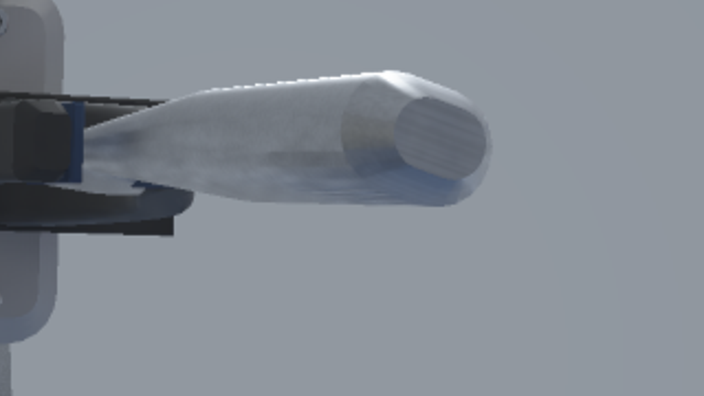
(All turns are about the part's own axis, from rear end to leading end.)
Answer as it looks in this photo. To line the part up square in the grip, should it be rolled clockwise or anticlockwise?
Anticlockwise

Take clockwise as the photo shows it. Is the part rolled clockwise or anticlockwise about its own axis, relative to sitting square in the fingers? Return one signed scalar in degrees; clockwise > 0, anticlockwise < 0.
+15
